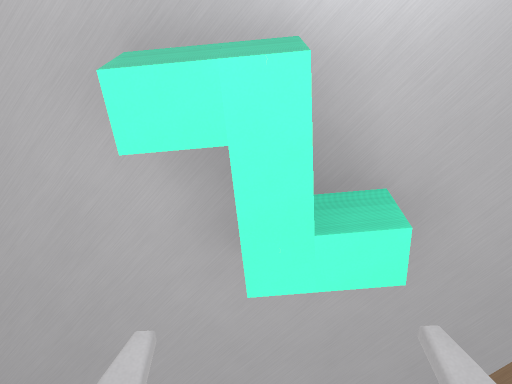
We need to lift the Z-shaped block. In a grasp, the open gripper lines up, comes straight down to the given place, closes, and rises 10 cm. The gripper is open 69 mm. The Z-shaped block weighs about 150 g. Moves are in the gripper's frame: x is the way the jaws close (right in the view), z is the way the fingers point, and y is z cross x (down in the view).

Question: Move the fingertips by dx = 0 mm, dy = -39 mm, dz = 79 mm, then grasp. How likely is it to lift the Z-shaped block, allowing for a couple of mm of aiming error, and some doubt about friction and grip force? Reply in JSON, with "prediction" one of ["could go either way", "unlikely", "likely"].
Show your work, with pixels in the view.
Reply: Open fingertips: [183, 102] and [361, 101]
Their height above the table: 7 mm
Way in: a finger hits the Z-shaped block at [162, 129].
Answer: {"prediction": "unlikely"}
